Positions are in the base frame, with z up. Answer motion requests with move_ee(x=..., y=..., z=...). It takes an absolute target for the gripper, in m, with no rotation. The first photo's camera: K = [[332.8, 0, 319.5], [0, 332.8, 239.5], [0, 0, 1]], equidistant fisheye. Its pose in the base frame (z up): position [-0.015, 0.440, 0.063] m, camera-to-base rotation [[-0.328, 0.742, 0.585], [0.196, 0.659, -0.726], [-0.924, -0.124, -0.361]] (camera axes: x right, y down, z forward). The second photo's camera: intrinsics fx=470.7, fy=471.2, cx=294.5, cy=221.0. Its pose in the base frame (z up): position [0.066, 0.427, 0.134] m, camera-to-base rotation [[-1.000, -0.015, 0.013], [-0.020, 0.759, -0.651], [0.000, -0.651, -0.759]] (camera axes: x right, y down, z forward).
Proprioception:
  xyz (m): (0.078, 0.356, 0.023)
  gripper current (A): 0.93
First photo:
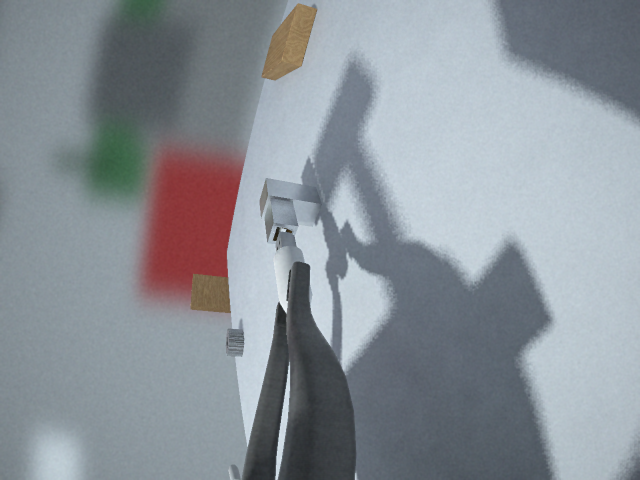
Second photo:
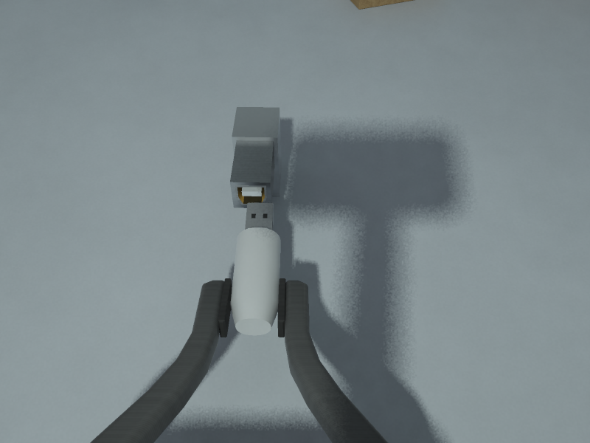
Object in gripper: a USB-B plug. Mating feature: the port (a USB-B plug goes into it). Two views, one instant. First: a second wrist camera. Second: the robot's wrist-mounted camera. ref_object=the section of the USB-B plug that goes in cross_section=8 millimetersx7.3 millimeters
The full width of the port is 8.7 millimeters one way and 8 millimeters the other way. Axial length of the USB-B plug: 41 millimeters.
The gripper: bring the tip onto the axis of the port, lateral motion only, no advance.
move_ee(x=0.082, y=0.356, z=0.022)
